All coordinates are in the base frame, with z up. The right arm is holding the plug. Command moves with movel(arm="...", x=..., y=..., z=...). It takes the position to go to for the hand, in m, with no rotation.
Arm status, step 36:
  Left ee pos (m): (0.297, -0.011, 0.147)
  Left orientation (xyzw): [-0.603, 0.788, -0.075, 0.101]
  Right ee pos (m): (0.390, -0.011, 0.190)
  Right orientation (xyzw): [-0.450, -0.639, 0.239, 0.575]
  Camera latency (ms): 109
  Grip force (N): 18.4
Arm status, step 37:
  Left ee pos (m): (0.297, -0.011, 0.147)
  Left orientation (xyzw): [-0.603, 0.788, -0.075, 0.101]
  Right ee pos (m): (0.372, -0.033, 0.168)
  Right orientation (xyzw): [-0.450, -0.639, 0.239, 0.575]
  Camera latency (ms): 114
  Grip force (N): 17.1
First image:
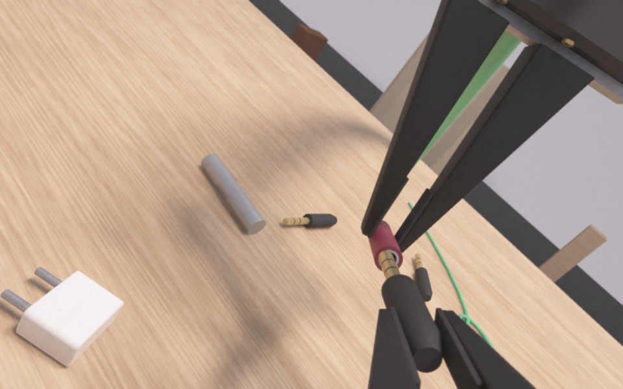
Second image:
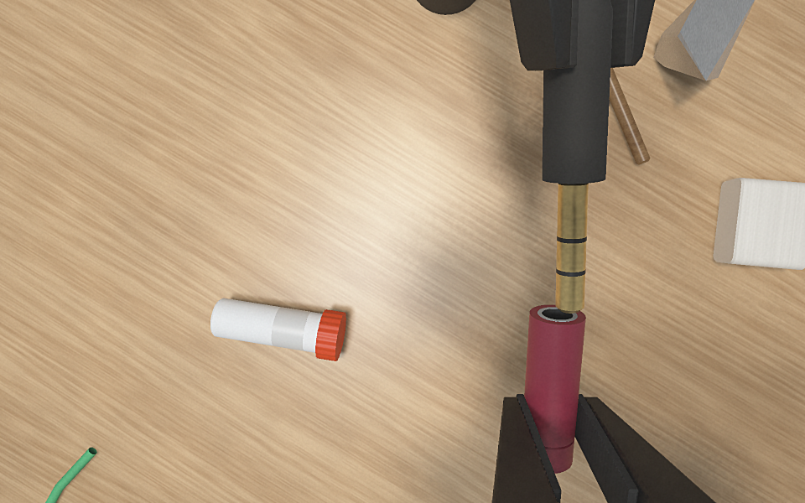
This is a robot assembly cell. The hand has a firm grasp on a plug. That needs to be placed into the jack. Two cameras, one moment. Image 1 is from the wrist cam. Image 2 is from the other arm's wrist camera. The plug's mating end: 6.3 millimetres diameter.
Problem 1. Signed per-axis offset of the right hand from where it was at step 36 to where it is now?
(-0.018, -0.022, -0.022)

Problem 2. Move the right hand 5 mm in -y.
movel(arm="right", x=0.372, y=-0.038, z=0.168)

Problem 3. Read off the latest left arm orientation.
[-0.603, 0.788, -0.075, 0.101]
